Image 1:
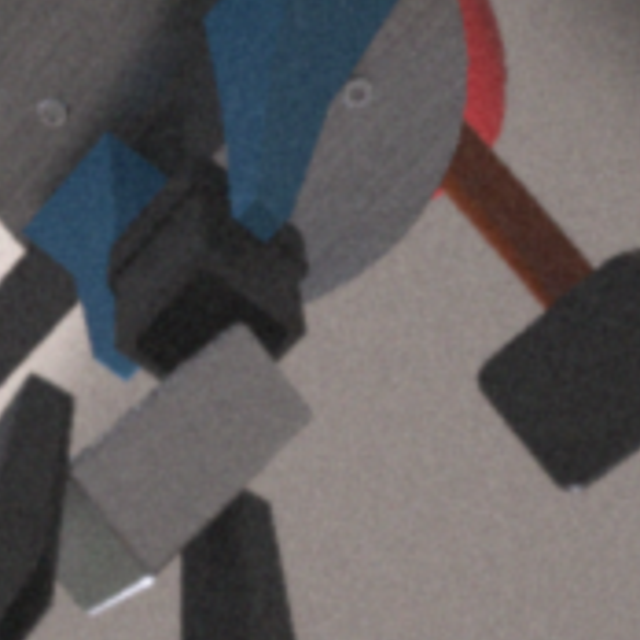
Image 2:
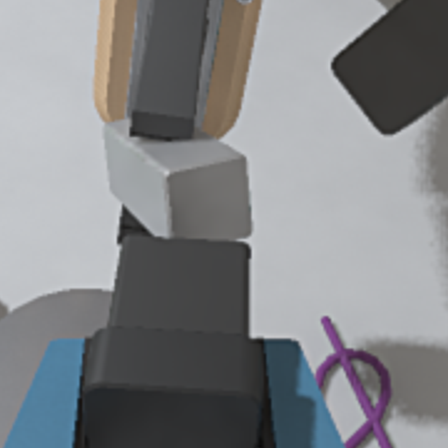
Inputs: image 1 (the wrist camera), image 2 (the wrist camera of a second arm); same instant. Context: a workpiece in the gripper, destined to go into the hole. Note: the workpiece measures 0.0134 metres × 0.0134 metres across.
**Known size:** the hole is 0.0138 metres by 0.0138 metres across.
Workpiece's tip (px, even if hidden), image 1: (245, 391)
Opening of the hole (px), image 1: (210, 339)
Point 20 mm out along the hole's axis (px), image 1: (214, 430)
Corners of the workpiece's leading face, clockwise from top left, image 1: (181, 370), (243, 323), (314, 413), (248, 454)
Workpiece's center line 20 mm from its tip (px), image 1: (142, 486)
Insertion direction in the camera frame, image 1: [0.00, -0.59, 0.81]
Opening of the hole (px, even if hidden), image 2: (185, 281)
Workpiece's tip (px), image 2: (210, 205)
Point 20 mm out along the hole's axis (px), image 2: (194, 184)
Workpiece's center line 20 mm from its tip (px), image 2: (163, 169)
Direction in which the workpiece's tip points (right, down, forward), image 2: [0.35, 0.17, -0.92]
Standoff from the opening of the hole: 13 mm
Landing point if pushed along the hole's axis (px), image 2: (205, 269)
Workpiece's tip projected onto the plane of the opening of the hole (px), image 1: (241, 336)
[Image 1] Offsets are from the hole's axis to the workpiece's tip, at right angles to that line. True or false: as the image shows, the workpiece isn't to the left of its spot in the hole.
True
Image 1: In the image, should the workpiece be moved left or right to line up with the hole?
Left
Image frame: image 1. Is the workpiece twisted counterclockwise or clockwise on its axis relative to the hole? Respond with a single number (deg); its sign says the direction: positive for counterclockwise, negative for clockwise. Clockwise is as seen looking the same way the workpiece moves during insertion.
-2
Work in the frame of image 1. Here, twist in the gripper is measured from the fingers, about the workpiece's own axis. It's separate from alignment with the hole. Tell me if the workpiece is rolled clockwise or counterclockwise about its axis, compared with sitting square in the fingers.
Clockwise
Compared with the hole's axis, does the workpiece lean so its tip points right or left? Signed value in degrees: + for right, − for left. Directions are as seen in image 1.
35
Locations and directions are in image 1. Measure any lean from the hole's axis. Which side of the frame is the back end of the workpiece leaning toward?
Left
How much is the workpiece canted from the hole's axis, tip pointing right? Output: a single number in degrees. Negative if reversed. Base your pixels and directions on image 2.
24
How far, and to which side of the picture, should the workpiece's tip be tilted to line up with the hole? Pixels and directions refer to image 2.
24° to the left
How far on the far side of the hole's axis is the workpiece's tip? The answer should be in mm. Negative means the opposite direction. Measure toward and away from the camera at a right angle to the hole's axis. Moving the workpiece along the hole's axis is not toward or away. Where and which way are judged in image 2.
-3
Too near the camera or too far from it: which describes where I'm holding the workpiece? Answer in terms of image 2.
Too near the camera.
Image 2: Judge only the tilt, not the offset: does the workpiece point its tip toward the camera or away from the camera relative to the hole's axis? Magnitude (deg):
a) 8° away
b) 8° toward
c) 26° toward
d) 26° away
c
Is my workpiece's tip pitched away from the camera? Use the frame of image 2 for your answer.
No.
